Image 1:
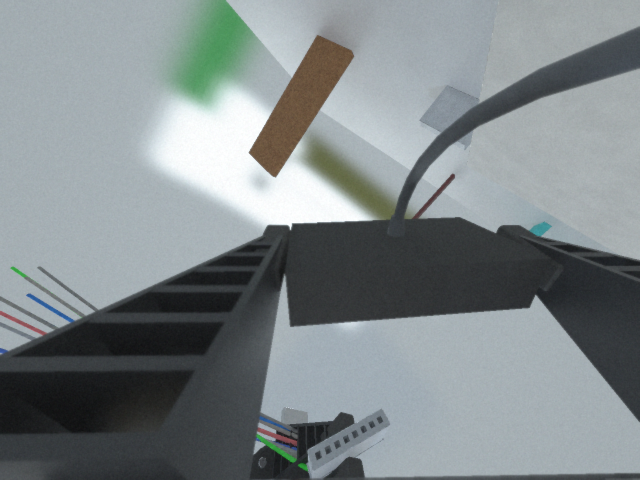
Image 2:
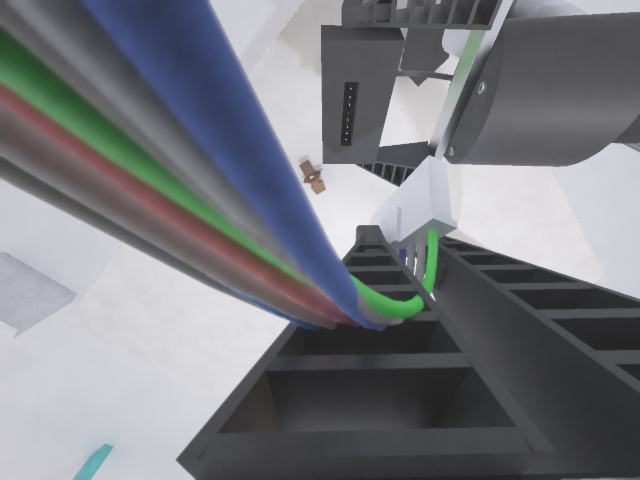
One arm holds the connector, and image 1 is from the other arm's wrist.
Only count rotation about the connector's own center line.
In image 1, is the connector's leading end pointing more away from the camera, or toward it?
toward
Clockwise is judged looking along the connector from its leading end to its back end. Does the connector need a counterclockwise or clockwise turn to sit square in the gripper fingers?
clockwise
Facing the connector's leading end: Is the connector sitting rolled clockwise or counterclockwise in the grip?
counterclockwise
